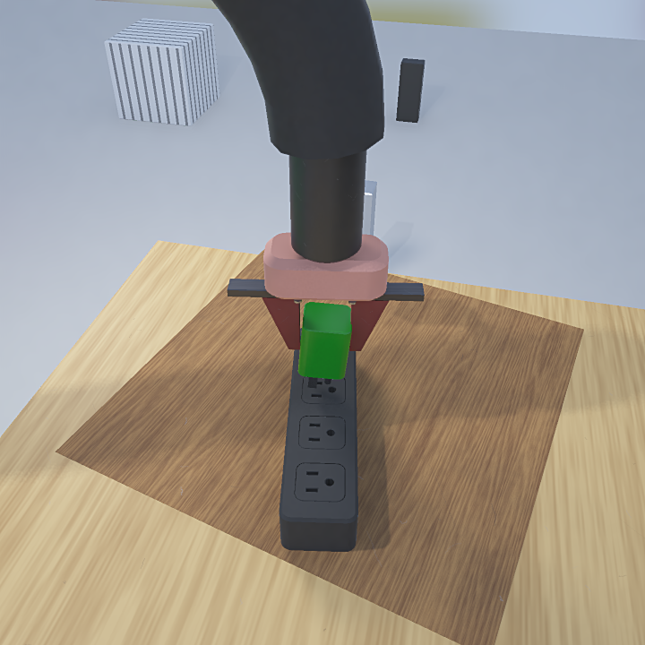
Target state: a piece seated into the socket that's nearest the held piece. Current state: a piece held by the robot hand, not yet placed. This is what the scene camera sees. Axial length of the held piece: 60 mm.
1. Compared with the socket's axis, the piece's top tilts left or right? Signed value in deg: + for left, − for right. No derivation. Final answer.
-5
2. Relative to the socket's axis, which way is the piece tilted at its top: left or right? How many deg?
Right, 5°
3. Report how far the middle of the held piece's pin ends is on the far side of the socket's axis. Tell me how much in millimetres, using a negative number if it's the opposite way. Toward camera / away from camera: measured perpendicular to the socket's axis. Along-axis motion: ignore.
1.2
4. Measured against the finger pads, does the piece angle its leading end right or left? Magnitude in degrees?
Left, 5°
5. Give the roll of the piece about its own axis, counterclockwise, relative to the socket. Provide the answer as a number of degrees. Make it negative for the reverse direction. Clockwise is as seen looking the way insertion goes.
0
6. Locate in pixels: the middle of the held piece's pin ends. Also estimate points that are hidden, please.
(319,382)
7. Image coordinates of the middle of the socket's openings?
(323,389)
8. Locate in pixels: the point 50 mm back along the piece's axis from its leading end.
(326,328)
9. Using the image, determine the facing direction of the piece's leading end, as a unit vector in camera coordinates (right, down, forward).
[-0.09, 0.78, 0.62]
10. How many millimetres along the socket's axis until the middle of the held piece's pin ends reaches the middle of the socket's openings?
6.2 mm
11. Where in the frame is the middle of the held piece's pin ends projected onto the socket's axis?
(324,383)
